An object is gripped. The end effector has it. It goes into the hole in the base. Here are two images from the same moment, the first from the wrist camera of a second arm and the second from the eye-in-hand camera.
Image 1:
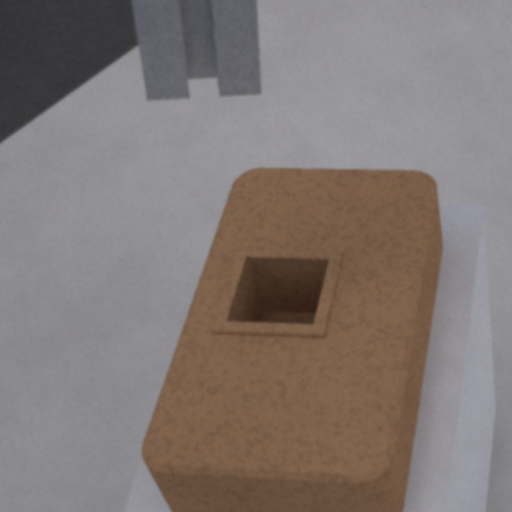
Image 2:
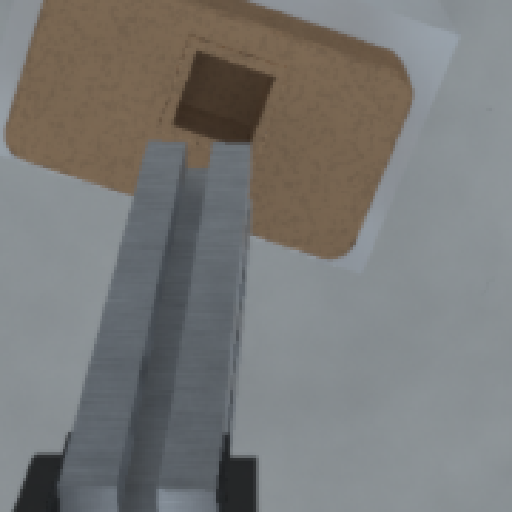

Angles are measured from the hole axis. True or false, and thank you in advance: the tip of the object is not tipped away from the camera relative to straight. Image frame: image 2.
True

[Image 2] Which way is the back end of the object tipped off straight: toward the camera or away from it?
The back end is tipped away from the camera.

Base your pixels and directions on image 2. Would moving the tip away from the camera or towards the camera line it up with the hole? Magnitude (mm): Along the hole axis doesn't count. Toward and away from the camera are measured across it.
away, 2 mm

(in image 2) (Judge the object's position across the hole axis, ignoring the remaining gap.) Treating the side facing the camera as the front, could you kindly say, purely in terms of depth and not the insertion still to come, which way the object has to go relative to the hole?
Toward the back

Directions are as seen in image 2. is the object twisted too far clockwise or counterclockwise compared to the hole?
counterclockwise

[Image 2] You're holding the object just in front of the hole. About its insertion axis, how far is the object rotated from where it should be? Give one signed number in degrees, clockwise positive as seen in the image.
-19°
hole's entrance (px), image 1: [278, 289]
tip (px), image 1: [200, 64]
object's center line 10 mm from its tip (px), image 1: [195, 16]
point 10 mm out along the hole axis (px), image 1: [270, 259]
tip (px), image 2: [200, 187]
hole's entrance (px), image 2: [223, 101]
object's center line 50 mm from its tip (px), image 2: [173, 348]
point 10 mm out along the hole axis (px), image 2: [221, 113]
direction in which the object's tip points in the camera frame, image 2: [0.04, -0.46, 0.89]
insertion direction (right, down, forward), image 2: [0.01, -0.30, 0.95]
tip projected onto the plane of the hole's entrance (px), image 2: [215, 93]
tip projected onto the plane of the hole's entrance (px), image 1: [271, 296]
